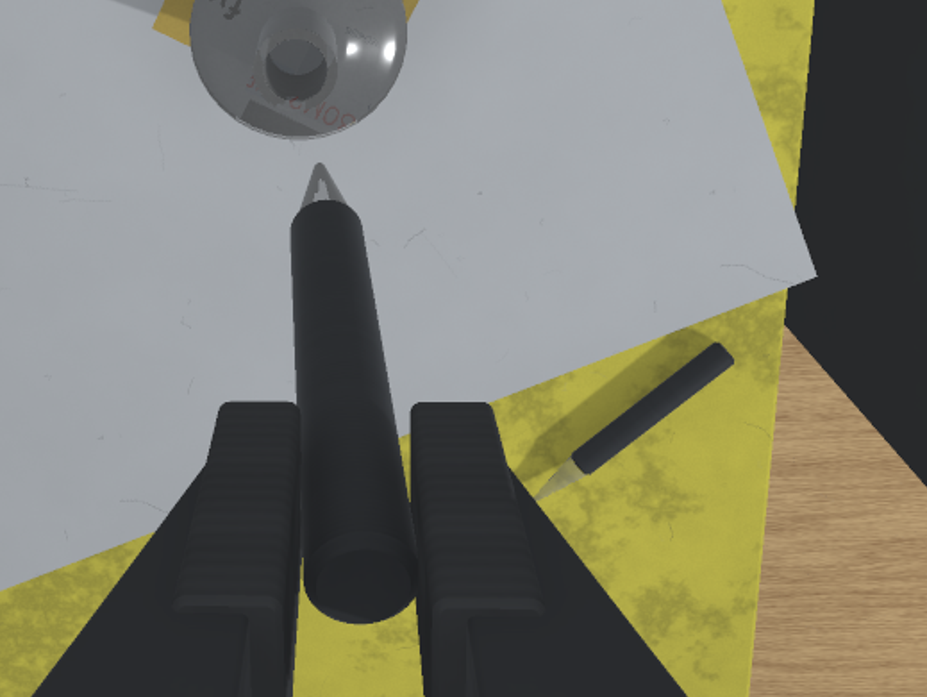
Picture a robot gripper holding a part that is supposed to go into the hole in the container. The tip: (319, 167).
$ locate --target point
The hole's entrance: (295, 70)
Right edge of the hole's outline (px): (327, 70)
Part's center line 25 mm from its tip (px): (327, 240)
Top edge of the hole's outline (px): (295, 39)
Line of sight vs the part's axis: 23°
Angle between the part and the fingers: 9°
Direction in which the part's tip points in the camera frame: [-0.02, -0.39, 0.92]
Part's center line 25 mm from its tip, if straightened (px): (319, 225)
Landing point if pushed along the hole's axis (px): (319, 95)
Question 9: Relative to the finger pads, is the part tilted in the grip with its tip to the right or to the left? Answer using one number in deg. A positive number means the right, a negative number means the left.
-4
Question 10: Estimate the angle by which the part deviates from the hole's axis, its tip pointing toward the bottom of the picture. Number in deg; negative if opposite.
-5
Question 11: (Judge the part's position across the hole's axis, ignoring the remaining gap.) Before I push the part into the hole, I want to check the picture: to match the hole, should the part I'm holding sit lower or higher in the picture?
higher
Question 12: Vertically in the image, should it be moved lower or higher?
Higher
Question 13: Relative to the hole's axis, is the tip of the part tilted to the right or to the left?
Left
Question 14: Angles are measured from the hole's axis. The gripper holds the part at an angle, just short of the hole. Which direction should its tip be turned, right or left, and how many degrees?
Right, 2 degrees
